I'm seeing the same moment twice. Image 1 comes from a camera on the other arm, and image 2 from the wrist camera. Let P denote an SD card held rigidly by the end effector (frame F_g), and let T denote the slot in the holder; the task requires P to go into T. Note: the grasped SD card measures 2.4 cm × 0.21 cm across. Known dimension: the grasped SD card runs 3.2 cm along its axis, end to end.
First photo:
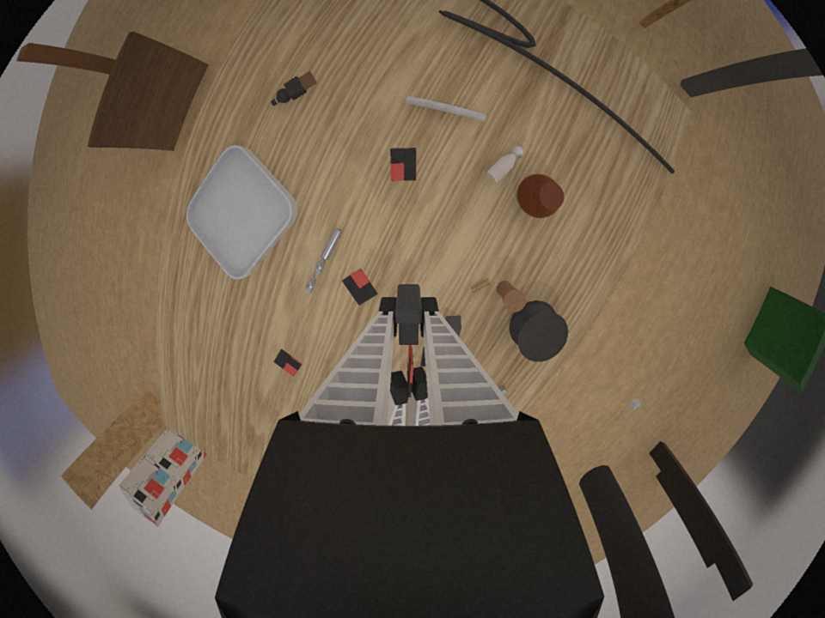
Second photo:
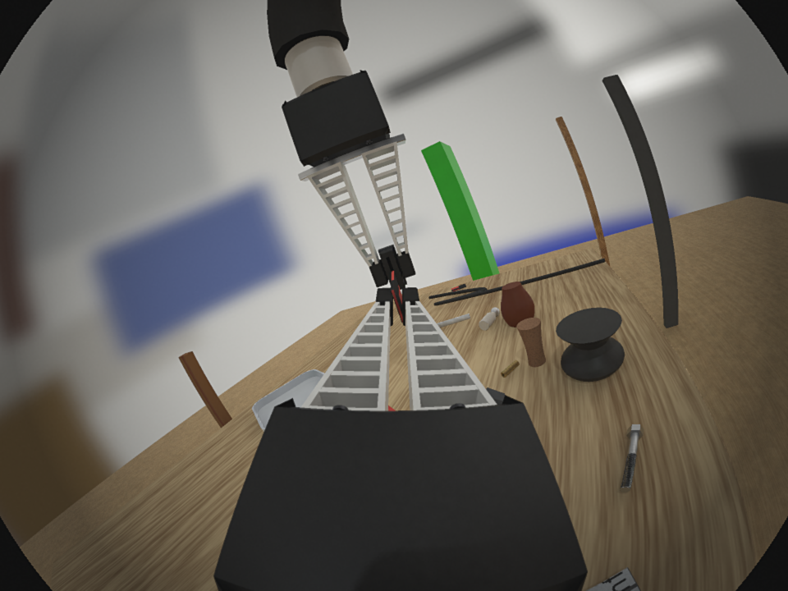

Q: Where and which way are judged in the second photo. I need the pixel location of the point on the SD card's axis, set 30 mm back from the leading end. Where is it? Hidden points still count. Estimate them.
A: [397, 305]
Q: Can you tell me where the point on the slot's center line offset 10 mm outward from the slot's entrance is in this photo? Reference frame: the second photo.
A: [392, 274]
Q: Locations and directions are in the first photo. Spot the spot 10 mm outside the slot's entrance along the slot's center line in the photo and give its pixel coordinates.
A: [408, 344]
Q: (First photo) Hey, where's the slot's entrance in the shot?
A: [408, 330]
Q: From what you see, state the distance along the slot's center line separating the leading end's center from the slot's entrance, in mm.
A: 21 mm
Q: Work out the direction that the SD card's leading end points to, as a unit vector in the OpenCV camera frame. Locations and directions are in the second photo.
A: [0.00, -0.43, 0.90]
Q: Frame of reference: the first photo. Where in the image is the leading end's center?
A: [411, 352]
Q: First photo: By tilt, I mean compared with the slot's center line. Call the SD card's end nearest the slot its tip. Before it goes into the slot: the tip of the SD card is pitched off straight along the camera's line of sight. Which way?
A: Toward the lens
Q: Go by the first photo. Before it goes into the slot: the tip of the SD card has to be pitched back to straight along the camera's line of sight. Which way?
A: Away from the lens
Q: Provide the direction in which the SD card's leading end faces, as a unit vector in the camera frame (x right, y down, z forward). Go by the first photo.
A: [0.05, -0.83, -0.55]
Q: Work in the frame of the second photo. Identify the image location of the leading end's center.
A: [397, 286]
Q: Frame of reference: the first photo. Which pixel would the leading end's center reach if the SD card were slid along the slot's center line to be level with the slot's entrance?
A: [411, 325]
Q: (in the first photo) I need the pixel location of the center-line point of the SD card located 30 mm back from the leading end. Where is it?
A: [409, 383]
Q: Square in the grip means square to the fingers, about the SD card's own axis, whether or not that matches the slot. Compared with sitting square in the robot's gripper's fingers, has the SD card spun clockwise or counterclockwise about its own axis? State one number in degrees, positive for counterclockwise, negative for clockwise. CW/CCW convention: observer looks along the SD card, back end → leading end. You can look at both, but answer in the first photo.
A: 16
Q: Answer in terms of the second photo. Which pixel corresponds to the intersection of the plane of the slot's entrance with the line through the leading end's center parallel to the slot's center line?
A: [397, 279]
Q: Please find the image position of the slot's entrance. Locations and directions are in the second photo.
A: [392, 271]
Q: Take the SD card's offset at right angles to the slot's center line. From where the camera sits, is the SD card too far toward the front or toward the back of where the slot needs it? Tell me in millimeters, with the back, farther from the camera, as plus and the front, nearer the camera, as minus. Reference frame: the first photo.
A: +7 mm
